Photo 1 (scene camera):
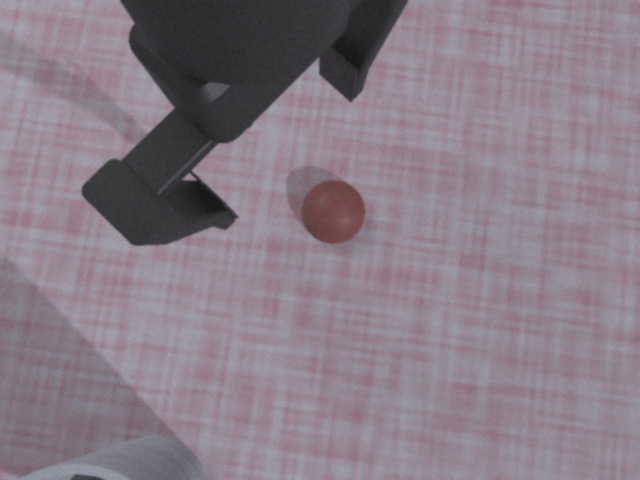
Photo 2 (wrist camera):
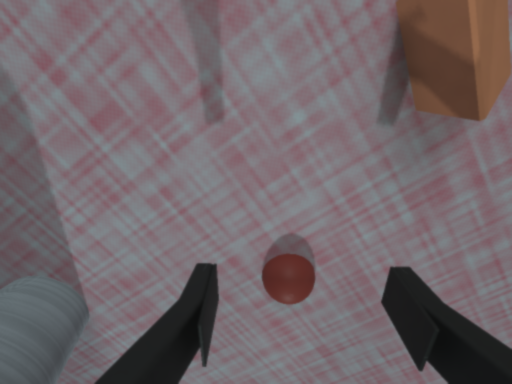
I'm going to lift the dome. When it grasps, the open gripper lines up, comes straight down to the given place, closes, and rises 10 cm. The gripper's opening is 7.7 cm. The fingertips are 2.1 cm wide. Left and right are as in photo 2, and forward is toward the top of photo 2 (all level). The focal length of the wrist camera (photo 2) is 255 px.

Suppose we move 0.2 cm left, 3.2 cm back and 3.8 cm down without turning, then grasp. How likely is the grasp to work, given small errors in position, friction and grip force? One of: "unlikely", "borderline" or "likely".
borderline

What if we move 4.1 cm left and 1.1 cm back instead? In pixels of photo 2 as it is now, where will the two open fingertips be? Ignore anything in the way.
(134, 299) and (294, 302)

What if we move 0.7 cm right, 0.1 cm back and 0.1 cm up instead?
(233, 285) and (401, 288)

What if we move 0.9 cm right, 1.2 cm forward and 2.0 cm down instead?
(240, 236) and (390, 238)

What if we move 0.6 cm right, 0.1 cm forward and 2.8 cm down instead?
(235, 245) and (372, 247)

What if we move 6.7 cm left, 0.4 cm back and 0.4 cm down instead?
(82, 281) and (239, 284)
